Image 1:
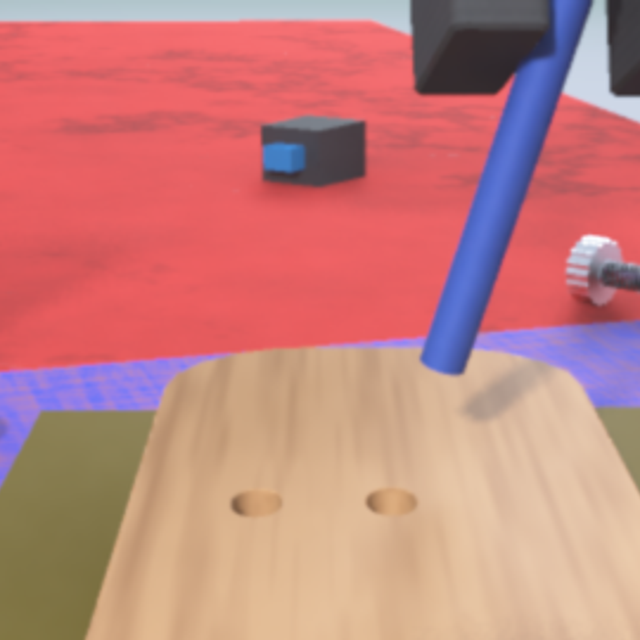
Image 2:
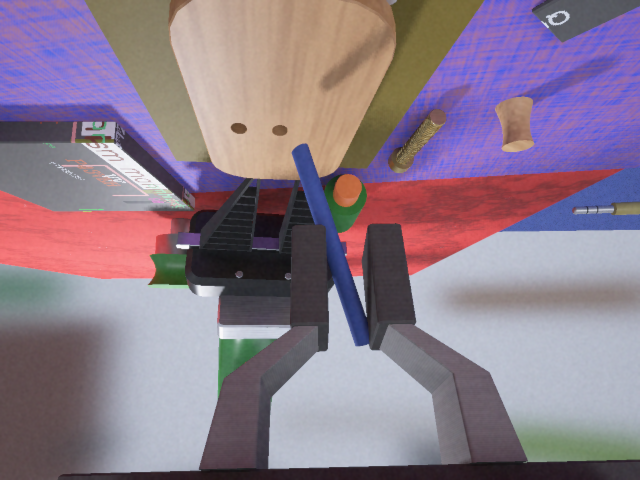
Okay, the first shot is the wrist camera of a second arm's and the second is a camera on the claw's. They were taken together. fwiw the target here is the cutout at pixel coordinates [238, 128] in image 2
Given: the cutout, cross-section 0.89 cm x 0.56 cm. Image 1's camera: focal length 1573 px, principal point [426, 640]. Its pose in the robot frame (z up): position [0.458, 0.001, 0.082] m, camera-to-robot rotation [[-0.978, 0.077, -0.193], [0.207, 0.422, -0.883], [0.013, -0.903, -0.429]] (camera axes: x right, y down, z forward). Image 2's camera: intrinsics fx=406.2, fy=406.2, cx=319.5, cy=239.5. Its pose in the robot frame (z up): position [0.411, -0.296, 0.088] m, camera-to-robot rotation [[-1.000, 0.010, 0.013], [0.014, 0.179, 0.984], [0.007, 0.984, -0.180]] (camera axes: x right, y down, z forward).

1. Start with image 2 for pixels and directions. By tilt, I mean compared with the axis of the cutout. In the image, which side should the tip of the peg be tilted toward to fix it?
Right
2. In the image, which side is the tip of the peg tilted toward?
Left
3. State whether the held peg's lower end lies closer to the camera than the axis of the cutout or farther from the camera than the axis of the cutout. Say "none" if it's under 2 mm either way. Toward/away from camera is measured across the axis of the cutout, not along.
closer
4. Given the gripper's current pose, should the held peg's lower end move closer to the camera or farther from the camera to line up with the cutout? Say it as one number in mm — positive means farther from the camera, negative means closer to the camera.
12.0
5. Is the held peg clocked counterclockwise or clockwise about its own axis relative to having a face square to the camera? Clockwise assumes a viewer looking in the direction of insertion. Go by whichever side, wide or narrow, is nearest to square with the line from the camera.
clockwise
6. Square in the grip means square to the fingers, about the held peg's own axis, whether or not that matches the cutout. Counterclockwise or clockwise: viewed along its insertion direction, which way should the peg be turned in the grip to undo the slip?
It should be turned counterclockwise in the grip.
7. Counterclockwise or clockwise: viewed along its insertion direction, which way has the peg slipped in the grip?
It has slipped clockwise in the grip.
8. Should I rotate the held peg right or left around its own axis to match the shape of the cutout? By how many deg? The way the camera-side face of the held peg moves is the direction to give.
left, 14°
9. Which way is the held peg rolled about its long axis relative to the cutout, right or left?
right
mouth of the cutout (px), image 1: [256, 502]
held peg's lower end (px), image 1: [442, 364]
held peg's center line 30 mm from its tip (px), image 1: [532, 100]
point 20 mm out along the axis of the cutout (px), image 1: [250, 320]
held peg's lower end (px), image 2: [299, 149]
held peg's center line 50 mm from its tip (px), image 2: [347, 293]
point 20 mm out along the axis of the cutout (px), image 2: [237, 181]
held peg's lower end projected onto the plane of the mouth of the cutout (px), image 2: [299, 116]
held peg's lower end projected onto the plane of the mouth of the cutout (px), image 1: [440, 464]
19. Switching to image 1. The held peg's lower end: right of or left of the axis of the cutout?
right
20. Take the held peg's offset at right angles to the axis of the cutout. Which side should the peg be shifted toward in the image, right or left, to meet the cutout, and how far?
Left, 20.7 mm
